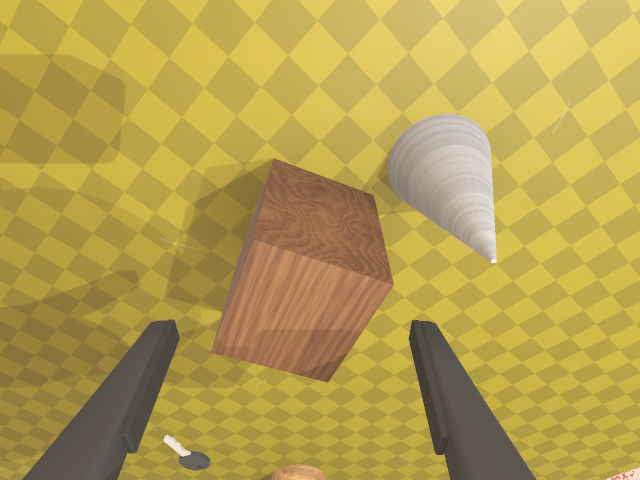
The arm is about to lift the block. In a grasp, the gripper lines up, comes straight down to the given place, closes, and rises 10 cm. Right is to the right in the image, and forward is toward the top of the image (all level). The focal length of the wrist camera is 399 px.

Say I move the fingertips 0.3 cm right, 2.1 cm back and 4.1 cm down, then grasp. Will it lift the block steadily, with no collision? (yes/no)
no

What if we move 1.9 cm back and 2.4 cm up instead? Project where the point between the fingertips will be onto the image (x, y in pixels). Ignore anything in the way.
(291, 420)
